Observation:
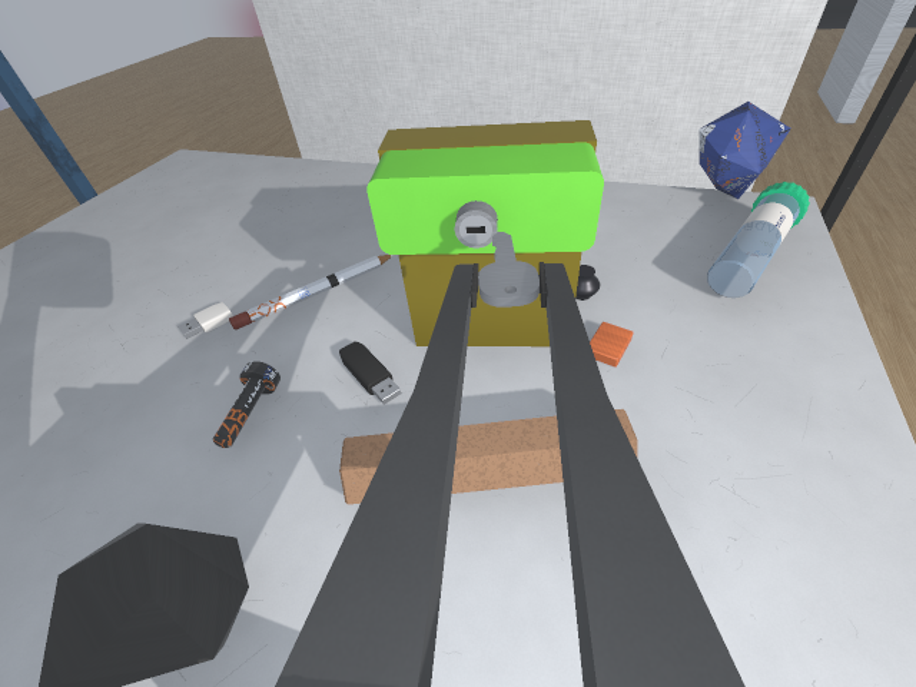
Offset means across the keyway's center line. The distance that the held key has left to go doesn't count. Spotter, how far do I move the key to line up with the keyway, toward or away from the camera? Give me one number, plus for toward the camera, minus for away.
-5.4 mm

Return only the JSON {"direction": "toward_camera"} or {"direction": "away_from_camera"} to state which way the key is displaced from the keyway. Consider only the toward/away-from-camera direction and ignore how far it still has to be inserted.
{"direction": "toward_camera"}

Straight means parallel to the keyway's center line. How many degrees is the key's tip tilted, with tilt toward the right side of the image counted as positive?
-6°

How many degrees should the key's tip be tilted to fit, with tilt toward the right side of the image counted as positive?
6°

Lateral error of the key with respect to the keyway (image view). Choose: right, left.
Right

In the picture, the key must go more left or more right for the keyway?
More left
